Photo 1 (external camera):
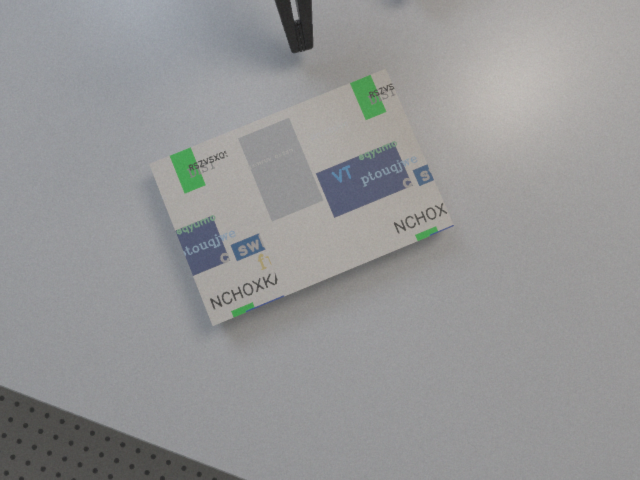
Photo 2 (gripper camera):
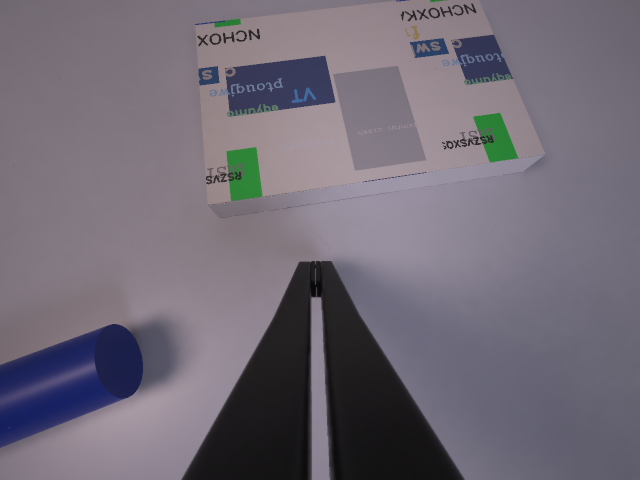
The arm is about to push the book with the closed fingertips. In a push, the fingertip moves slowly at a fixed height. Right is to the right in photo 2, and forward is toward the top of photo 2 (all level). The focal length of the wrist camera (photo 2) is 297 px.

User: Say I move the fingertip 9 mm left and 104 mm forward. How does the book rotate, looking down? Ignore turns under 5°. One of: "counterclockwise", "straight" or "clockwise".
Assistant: clockwise
